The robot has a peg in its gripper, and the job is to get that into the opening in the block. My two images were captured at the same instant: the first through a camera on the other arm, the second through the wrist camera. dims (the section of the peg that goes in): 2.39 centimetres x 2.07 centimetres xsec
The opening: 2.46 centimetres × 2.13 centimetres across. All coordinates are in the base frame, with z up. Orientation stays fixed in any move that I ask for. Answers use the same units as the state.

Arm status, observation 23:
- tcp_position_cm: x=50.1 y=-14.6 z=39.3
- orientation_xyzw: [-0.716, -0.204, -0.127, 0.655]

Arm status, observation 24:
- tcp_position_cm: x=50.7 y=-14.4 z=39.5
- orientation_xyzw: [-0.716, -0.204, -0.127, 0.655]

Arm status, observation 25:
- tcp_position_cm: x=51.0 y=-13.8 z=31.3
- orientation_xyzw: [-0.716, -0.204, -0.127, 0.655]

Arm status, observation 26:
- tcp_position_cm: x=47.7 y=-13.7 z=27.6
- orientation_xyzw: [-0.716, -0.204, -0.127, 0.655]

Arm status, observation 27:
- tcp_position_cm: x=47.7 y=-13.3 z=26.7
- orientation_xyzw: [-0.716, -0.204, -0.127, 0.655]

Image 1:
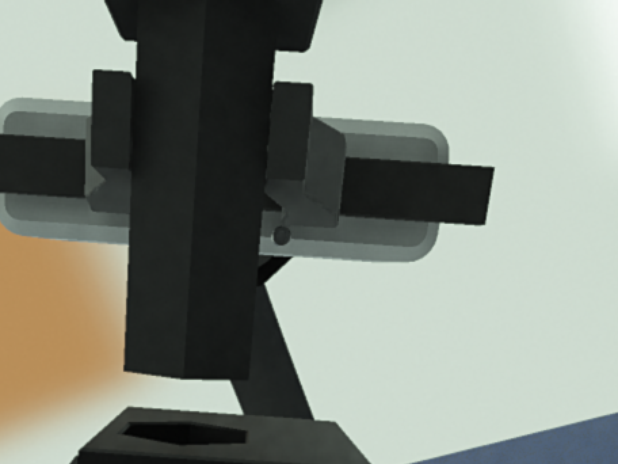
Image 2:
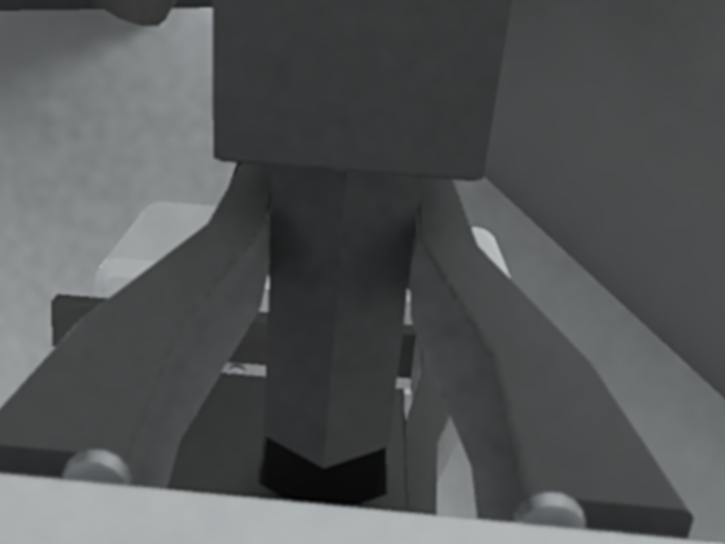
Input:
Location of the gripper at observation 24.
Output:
x=50.7 y=-14.4 z=39.5
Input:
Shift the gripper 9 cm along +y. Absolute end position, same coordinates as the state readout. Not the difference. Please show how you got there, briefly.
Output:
Now at x=47.7 y=-13.3 z=26.7
Move by x=0.0 y=9.0 z=0.0
x: 47.7 + 0.0 = 47.7
y: -13.3 + 9.0 = -4.3
z: 26.7 + 0.0 = 26.7
=> x=47.7 y=-4.3 z=26.7
